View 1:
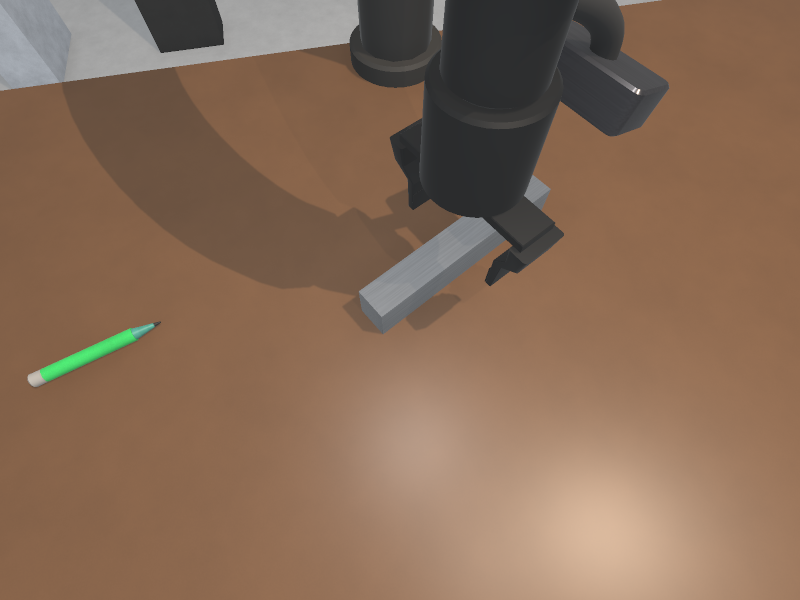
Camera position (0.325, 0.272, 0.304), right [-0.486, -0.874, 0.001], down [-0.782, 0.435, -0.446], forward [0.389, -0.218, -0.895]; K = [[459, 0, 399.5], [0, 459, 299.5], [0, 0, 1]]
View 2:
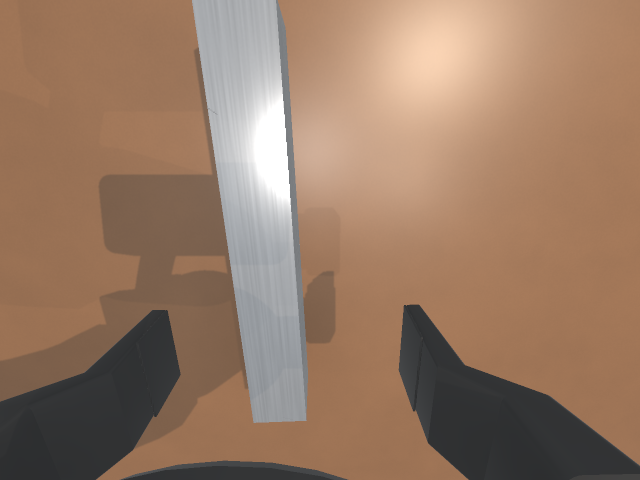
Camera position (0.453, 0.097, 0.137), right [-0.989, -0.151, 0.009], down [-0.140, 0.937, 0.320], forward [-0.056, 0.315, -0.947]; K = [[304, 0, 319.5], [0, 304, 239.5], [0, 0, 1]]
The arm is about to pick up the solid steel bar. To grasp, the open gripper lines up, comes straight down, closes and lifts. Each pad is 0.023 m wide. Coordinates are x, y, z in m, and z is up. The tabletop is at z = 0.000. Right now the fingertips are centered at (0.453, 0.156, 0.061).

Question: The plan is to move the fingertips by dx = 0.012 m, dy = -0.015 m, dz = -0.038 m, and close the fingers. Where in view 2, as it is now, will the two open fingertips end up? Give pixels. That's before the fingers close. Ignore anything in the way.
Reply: (186, 248) and (355, 245)

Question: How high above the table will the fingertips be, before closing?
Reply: 0.023 m

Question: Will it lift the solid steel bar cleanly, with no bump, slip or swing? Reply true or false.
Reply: true

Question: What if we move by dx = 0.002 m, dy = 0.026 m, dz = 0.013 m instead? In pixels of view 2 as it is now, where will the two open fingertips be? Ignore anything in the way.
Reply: (147, 446) and (384, 441)

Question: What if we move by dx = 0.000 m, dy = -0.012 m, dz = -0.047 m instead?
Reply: (223, 250) and (379, 247)
